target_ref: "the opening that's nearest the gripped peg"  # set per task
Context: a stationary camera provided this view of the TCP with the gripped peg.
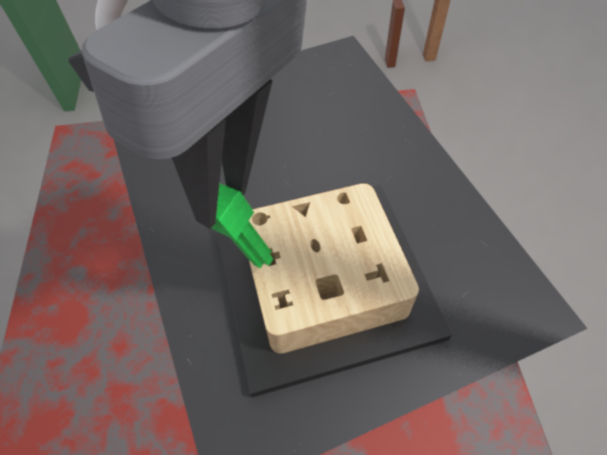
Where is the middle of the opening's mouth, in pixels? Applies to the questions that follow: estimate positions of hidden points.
[270, 256]

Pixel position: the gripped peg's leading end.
[263, 258]

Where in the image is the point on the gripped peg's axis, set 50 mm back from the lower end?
[243, 234]

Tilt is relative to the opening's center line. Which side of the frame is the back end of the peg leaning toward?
Left

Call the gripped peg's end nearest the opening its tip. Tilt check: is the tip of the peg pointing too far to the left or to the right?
right

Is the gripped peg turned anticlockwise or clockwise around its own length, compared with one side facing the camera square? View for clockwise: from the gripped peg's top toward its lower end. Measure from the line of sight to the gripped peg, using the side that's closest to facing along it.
Anticlockwise

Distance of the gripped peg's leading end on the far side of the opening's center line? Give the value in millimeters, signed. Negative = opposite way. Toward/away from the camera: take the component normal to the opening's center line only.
-13.2

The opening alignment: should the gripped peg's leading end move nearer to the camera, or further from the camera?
Further
